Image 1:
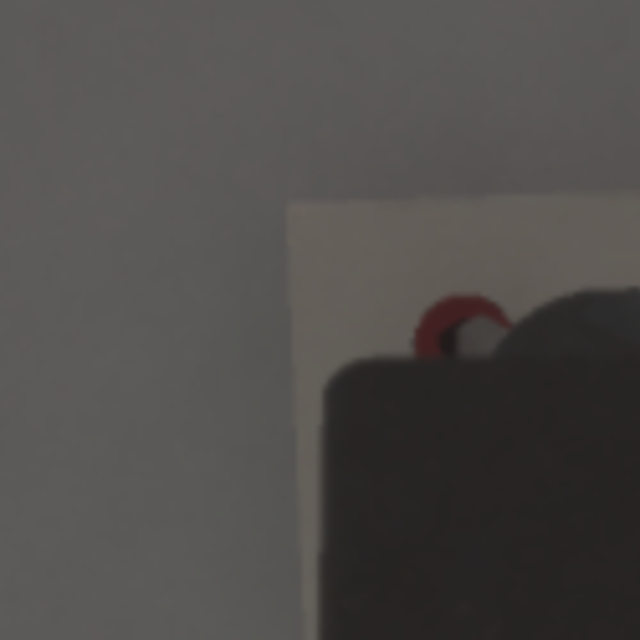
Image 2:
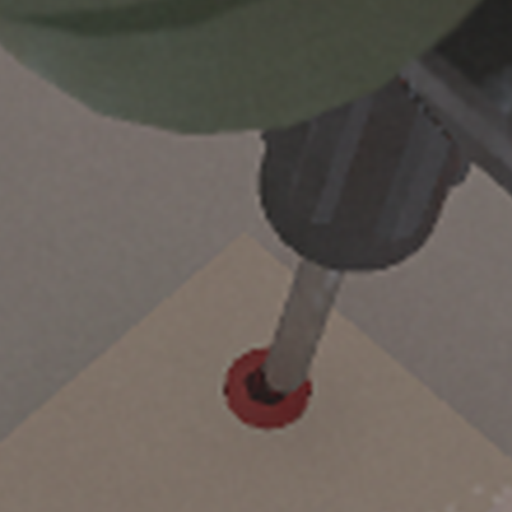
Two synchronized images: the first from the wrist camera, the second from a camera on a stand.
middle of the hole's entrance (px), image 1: (464, 346)
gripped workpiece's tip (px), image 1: (480, 339)
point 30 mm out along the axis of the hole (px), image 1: (491, 428)
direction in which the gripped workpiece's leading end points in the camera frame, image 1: [-0.11, -0.22, 0.97]
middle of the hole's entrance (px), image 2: (267, 385)
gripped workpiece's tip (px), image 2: (283, 375)
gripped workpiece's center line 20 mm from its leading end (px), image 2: (320, 272)
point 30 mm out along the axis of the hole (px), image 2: (281, 201)
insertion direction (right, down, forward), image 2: [-0.01, 0.50, 0.86]
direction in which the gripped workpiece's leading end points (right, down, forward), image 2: [-0.12, 0.43, 0.89]
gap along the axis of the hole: 2.0 mm
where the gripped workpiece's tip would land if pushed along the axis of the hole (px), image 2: (282, 387)
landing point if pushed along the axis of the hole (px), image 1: (478, 335)
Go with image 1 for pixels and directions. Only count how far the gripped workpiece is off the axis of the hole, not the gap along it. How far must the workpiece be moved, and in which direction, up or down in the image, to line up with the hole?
0.8 mm down
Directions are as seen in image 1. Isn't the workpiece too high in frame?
Yes
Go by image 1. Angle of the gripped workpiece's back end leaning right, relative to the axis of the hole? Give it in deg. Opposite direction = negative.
7
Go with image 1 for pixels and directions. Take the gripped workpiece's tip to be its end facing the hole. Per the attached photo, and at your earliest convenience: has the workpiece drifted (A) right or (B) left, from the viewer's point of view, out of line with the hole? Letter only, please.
A
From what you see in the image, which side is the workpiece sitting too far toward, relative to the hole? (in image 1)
The right
